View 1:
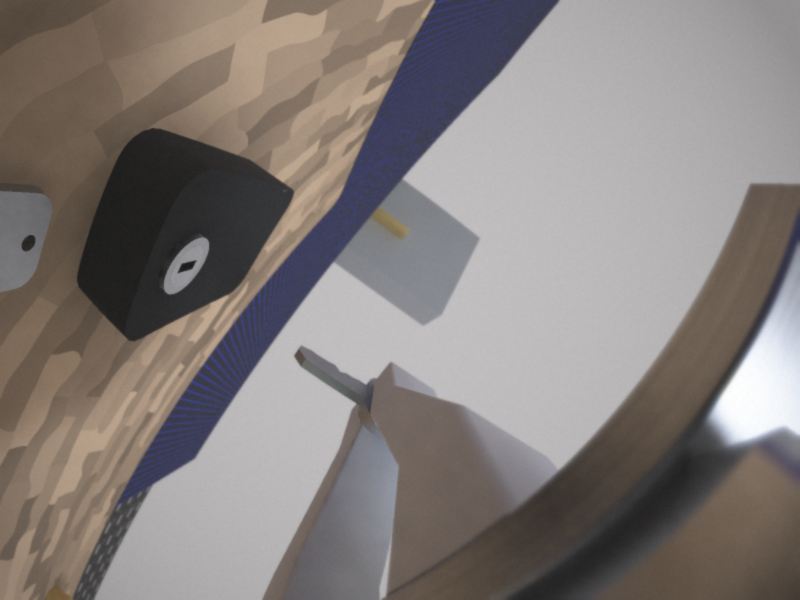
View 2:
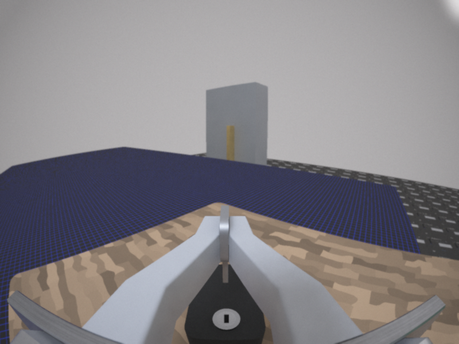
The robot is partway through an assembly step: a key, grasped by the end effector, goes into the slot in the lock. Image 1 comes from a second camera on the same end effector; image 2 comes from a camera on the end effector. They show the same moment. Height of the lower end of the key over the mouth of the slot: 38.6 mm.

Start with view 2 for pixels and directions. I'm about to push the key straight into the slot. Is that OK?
Yes. It's lined up and straight, so guide it straight in.
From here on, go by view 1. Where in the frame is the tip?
[297, 350]
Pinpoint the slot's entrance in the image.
[187, 266]
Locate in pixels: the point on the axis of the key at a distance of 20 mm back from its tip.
[360, 393]
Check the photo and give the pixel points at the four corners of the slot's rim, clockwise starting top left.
[181, 263], [196, 259], [192, 269], [176, 273]
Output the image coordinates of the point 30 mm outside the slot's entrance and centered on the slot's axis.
[270, 331]
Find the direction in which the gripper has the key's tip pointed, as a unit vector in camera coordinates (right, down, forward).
[-0.80, -0.58, -0.14]
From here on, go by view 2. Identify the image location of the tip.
[225, 281]
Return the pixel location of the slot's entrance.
[226, 318]
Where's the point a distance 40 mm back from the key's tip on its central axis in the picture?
[224, 219]
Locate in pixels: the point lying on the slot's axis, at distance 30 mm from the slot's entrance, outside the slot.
[225, 291]
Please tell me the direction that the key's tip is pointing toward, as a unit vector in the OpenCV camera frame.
[0.00, 0.97, 0.23]
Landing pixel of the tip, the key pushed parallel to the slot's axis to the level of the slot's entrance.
[226, 318]
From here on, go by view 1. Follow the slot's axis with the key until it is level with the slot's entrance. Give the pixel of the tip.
[187, 265]
